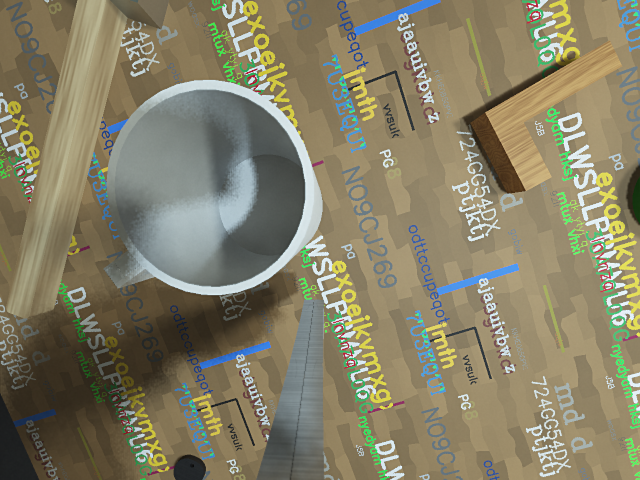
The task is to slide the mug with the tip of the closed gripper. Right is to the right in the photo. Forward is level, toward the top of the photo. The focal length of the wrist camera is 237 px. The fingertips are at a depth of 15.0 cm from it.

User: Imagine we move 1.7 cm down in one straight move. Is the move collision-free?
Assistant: Yes.

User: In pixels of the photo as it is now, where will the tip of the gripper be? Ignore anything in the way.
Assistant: (316, 300)

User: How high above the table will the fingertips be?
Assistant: 3.0 cm

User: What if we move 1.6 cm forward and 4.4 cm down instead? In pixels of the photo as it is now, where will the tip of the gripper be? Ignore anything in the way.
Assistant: (318, 270)

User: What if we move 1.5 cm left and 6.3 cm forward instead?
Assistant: (290, 209)

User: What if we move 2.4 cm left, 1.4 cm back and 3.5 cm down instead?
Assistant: (287, 310)

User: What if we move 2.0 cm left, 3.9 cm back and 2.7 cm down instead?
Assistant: (291, 345)

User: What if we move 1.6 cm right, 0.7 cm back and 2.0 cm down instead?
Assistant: (338, 308)

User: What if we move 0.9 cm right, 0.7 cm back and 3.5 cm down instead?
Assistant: (329, 301)

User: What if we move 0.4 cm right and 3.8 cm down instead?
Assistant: (322, 291)
